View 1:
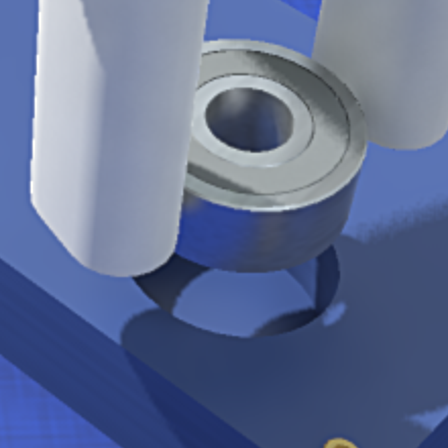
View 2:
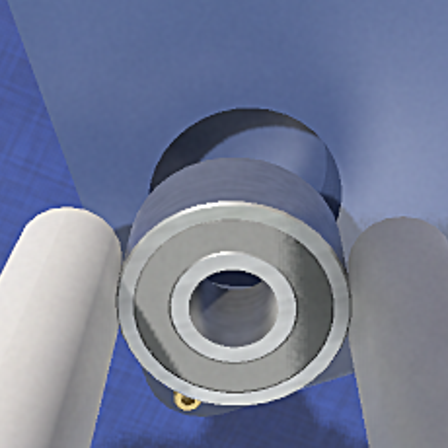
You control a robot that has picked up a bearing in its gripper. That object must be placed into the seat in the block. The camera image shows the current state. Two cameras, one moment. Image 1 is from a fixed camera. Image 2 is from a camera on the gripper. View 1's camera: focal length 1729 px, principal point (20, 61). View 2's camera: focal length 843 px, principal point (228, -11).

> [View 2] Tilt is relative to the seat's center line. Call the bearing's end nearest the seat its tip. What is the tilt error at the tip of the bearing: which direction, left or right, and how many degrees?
Right, 7°

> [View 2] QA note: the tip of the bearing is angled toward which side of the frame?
Right

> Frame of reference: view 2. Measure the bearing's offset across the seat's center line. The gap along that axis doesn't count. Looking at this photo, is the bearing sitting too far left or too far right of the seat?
It's sitting too far left.

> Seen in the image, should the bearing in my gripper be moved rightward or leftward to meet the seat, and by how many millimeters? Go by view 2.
Rightward, 3 mm

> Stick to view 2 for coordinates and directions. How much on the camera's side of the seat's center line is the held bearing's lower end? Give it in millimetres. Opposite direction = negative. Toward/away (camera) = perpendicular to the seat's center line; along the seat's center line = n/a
0
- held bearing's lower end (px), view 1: (236, 183)
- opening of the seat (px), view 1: (229, 253)
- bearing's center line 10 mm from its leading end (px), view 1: (247, 128)
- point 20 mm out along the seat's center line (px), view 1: (260, 139)
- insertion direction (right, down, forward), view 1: [-0.12, 0.77, 0.62]
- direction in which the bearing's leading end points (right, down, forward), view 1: [-0.05, 0.72, 0.70]
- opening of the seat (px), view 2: (245, 199)
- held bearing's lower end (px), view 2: (235, 254)
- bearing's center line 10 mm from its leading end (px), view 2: (233, 300)
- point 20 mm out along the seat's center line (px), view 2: (262, 272)
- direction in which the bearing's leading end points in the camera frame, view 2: [0.03, -0.27, 0.96]
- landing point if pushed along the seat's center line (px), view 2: (226, 204)
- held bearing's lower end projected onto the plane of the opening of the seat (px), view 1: (215, 263)
